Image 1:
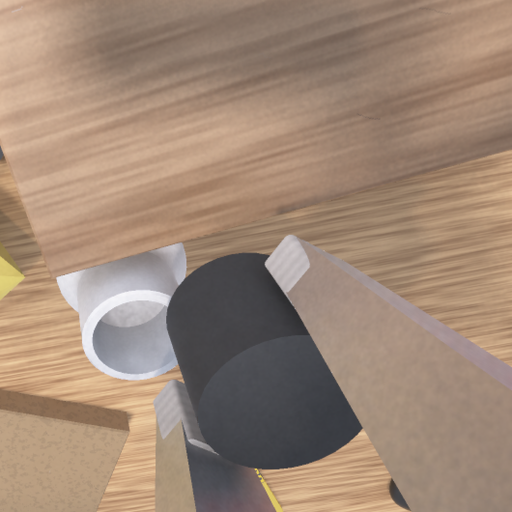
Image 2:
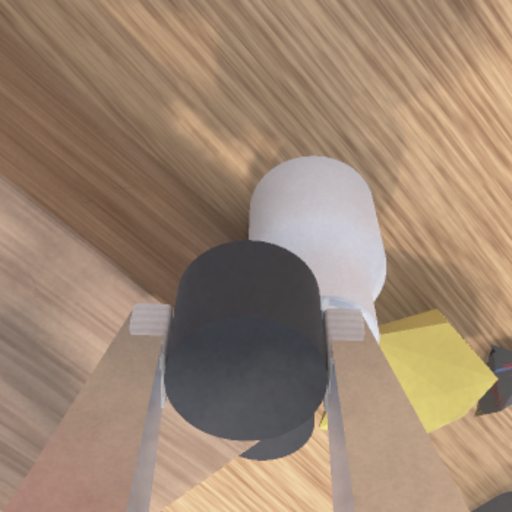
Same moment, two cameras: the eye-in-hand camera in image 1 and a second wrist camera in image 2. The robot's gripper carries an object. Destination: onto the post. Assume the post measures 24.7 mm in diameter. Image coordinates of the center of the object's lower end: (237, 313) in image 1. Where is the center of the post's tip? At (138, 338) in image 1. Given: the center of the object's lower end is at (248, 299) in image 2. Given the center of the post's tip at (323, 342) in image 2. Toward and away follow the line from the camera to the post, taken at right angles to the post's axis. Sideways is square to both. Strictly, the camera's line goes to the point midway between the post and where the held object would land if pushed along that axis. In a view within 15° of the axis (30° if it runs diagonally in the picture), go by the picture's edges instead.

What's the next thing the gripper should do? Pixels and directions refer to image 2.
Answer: Shift the object 15.8 mm right and 14.5 mm to the far side. Then guide it straight on.
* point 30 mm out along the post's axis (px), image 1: (169, 461)
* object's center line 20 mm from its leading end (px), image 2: (246, 365)
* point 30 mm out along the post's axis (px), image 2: (333, 449)
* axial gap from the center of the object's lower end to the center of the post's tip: 2.6 mm
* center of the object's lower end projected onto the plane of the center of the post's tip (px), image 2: (248, 291)
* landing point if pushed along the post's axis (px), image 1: (233, 305)

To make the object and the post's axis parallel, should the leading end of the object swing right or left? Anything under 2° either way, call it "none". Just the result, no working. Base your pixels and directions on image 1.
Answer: none
